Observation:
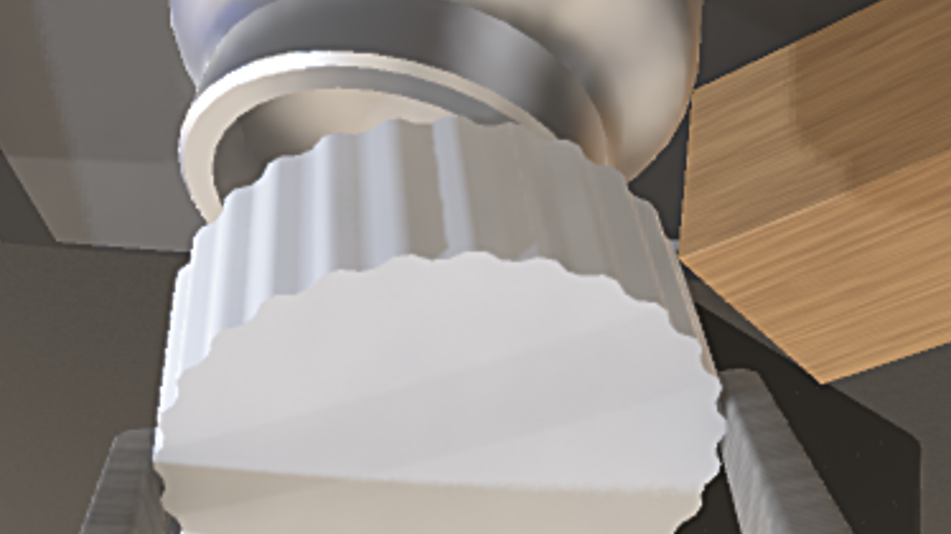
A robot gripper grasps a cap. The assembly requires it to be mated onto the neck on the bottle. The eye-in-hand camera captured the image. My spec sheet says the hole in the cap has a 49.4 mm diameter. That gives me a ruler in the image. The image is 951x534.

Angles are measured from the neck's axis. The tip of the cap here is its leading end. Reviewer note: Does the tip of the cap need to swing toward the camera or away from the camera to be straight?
The tip needs to swing 19° toward the camera.
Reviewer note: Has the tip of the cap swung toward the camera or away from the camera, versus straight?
The tip has swung 19° away from the camera.
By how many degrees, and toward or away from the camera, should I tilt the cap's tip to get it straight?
19 degrees, toward the camera.
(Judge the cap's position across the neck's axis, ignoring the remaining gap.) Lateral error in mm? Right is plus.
8.4 mm
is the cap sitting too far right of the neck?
yes
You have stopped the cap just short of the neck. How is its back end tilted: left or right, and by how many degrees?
Right, 12°
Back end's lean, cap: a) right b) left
a
